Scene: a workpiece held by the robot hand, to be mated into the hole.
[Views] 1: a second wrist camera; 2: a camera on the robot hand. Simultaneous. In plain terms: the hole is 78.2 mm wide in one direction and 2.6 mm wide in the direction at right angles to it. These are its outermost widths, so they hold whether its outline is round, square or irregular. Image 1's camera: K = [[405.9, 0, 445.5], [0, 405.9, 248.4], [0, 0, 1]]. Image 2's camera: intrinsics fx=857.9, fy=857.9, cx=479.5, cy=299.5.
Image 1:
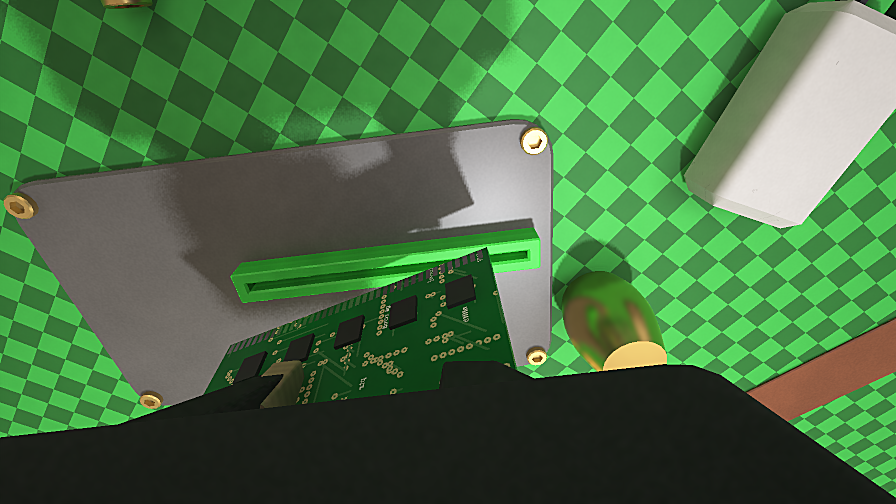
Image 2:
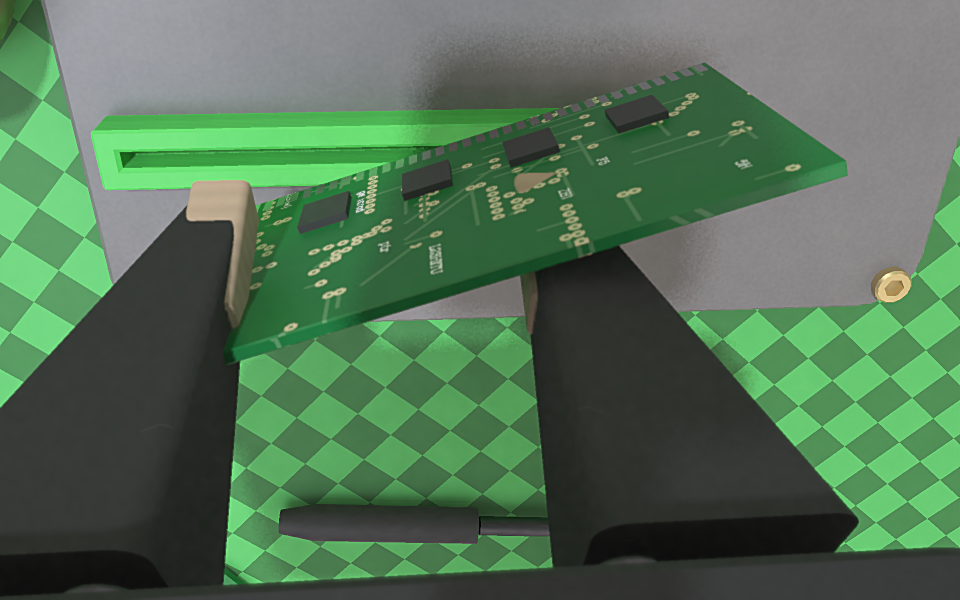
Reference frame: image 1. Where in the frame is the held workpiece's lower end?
(351, 300)
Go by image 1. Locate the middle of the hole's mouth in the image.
(386, 272)
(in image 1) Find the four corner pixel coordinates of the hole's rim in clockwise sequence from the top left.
(248, 284), (525, 251), (525, 259), (252, 292)
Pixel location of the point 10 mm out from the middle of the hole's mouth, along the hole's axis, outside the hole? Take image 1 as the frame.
(383, 293)
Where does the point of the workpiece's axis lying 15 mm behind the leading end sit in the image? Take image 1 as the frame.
(342, 342)
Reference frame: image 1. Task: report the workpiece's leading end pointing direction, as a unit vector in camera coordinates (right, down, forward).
[-0.04, -0.54, 0.84]
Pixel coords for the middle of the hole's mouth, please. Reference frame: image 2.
(382, 156)
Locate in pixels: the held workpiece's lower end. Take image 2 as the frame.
(445, 150)
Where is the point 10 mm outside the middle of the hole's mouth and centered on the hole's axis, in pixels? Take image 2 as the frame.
(380, 182)
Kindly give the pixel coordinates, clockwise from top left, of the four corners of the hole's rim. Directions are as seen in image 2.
(123, 153), (630, 143), (629, 159), (127, 169)
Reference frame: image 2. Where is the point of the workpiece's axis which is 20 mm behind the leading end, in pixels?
(451, 199)
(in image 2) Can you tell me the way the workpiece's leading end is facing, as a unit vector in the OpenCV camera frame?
[-0.07, -0.46, 0.89]
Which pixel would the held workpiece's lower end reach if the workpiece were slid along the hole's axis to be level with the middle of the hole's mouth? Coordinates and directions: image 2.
(443, 133)
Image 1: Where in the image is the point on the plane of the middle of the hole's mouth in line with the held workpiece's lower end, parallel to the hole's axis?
(355, 286)
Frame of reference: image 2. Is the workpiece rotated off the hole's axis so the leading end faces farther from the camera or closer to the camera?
Farther
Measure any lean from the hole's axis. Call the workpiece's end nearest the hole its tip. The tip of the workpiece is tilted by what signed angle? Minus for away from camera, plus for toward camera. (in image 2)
-3.9°
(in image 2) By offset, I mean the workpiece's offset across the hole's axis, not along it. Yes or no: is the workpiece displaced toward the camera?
Yes
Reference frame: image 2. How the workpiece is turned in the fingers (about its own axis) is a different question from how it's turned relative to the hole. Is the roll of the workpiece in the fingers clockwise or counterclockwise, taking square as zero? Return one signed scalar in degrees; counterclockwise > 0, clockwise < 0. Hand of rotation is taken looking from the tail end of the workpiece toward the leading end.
16.9
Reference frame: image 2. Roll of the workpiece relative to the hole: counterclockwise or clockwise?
Counterclockwise
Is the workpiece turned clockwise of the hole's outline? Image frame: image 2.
No.
